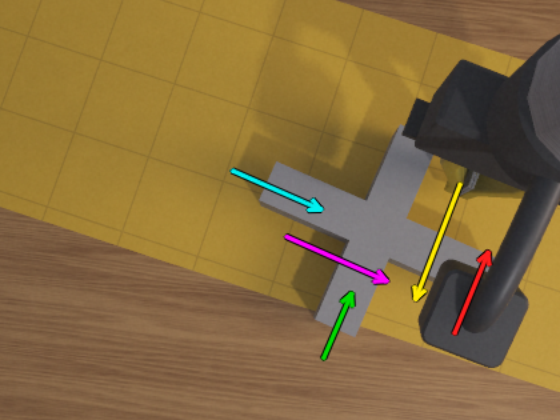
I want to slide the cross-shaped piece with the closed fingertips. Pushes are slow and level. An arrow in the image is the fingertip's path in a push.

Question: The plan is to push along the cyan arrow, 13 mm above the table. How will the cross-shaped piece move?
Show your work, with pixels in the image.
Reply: The push goes from (232, 170) to (320, 209).
In the image, it goes mostly right.
The center of mass is at (374, 231).
The push's line passes through the center of mass.
Pushing right, through the center of mass, slides it with almost no turn.
Answer: It slides along with almost no turn.
